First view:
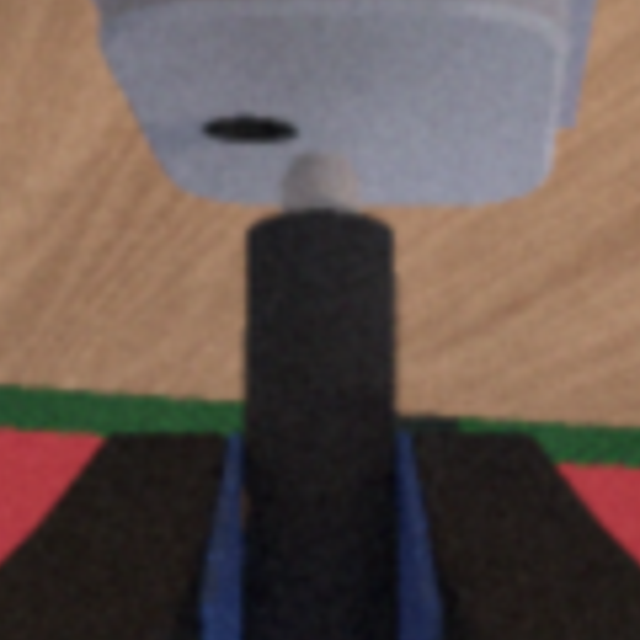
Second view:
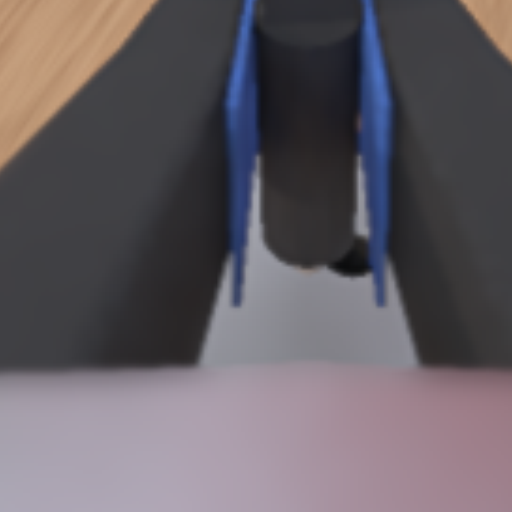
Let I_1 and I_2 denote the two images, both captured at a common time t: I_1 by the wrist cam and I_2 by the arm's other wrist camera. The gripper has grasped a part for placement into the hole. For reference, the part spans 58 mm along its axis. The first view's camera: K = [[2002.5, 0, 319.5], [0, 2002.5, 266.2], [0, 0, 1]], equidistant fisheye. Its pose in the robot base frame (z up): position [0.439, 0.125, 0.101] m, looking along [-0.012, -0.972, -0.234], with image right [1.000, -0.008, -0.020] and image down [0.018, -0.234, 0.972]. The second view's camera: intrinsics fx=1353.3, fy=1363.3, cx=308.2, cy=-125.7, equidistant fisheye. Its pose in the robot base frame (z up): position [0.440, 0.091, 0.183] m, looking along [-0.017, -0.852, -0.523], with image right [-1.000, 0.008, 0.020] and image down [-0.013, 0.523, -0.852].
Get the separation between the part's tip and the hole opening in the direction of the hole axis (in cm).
0.38 cm
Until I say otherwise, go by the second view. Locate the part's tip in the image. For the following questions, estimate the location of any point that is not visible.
(308, 260)
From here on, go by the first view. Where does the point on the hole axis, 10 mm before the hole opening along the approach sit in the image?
(246, 251)
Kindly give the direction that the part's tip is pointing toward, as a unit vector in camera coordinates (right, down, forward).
[0.00, -0.94, 0.34]
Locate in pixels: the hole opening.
(249, 130)
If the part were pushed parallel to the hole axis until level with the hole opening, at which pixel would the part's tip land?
(321, 115)
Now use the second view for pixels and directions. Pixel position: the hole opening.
(352, 255)
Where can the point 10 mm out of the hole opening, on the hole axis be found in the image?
(355, 200)
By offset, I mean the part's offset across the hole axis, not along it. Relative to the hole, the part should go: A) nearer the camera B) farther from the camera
B
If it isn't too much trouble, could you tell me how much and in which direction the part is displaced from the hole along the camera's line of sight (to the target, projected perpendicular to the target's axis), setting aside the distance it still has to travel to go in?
4.7 mm toward the camera
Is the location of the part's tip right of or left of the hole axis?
Left
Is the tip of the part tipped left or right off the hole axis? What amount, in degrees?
Right, 1°
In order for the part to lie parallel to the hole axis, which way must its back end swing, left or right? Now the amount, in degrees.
Right, 1°
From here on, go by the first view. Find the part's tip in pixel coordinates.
(320, 162)
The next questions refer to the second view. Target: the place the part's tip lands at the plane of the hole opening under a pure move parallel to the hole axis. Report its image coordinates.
(307, 280)
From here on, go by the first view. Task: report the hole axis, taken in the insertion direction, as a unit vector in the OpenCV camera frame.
[0.02, -0.97, 0.23]
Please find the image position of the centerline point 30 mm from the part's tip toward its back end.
(320, 544)
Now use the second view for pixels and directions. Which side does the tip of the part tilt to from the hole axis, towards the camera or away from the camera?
Away
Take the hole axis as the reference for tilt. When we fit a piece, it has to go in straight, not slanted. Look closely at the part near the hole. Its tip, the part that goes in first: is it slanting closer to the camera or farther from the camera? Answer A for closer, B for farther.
B
